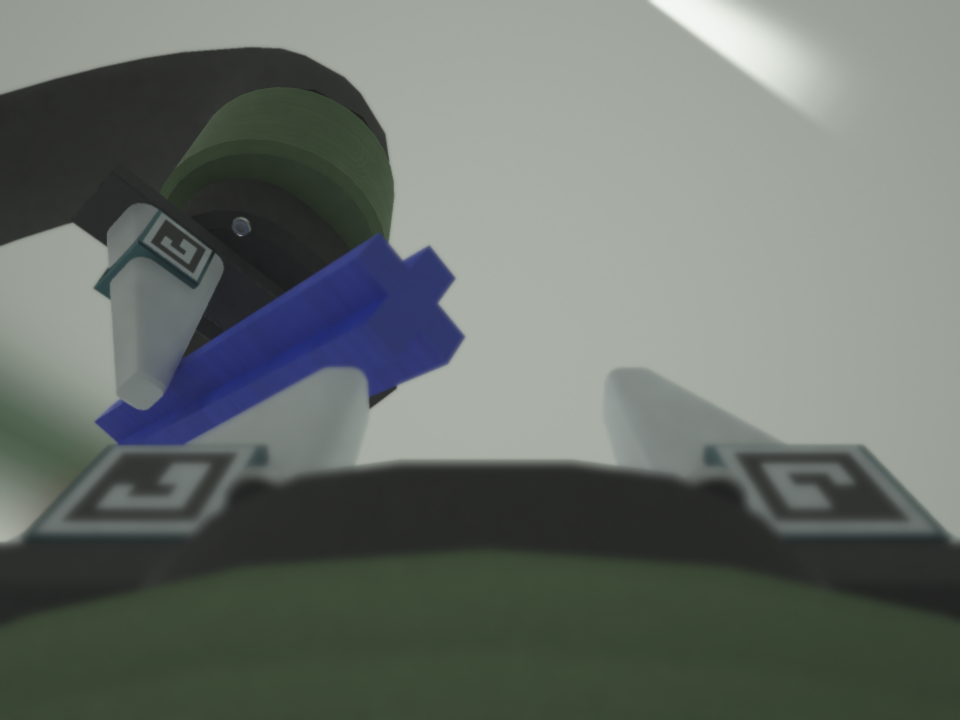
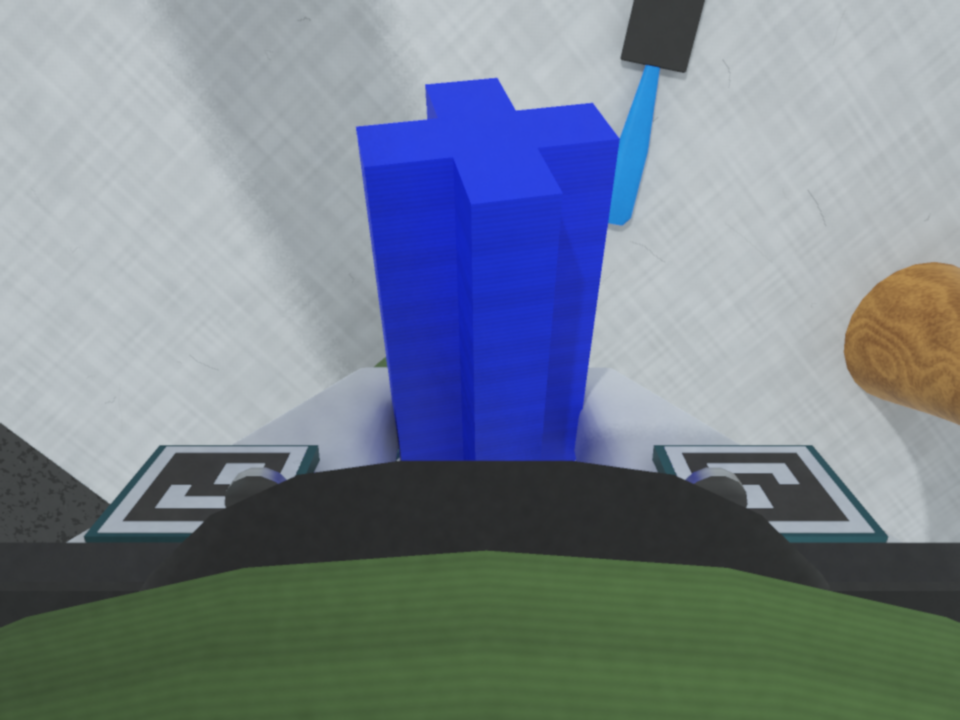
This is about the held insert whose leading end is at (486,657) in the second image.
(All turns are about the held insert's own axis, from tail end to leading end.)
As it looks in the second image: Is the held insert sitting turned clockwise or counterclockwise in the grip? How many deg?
Counterclockwise, 13°

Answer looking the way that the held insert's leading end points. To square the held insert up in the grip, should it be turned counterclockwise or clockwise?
Clockwise

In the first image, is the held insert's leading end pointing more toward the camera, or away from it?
Toward

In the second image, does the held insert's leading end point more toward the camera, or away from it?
Away

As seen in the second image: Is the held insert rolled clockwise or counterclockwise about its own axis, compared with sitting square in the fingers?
Counterclockwise
